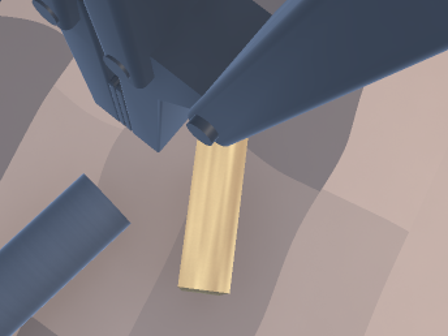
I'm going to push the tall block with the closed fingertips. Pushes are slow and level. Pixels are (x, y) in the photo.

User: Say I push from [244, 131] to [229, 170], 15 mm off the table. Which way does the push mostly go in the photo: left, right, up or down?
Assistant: down

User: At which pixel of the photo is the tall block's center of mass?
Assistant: [210, 218]

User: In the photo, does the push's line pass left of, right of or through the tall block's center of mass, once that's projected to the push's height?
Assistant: Through it

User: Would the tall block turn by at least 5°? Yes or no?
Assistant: No
